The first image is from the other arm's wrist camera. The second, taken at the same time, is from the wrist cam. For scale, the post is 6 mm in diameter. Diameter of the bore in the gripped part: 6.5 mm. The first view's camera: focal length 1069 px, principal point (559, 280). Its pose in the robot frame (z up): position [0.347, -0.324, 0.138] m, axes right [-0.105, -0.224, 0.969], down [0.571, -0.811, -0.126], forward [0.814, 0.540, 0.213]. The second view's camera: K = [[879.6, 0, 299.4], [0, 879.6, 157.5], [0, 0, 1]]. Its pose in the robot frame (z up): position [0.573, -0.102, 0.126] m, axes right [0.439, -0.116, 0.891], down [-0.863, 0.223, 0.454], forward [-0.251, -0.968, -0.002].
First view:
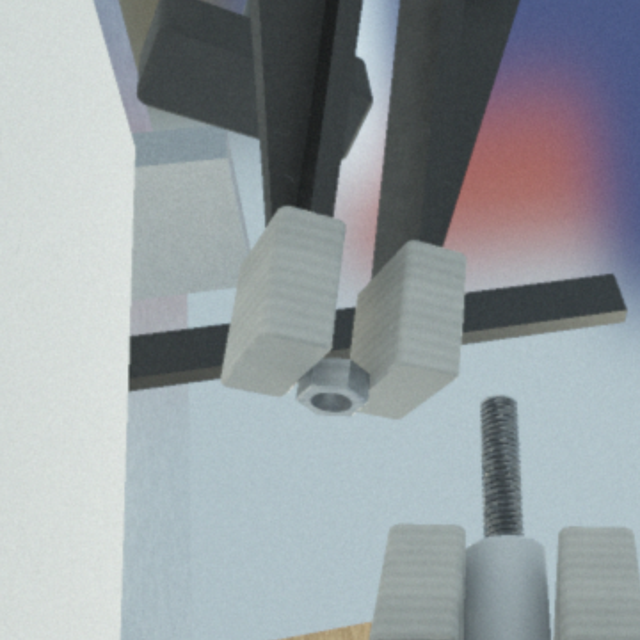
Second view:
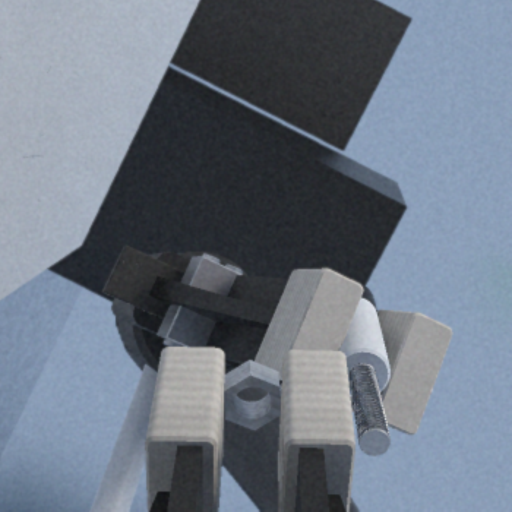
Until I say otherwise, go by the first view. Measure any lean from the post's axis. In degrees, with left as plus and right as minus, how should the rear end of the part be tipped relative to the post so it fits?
+4°
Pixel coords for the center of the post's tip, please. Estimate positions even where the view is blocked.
(498, 403)
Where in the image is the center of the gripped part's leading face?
(331, 402)
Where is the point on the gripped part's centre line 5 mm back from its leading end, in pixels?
(335, 374)
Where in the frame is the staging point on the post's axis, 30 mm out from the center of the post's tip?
(492, 247)
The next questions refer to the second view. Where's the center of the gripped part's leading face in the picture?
(251, 386)
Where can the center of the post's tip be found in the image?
(374, 443)
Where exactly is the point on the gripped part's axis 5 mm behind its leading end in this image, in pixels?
(252, 402)
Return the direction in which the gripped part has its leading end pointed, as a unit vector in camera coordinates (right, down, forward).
[-0.08, -0.33, 0.94]
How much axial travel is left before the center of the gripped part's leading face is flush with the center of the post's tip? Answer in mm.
1.5 mm
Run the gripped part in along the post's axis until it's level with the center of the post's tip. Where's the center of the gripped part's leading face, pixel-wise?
(251, 381)
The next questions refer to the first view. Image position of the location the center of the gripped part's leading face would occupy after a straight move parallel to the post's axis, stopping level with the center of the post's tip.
(331, 410)
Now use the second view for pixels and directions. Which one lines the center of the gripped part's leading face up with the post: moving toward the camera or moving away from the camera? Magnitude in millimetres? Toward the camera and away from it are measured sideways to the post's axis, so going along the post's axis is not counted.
away, 14.6 mm
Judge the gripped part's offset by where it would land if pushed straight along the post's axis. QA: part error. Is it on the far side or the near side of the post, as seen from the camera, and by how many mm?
Near side, 14.6 mm
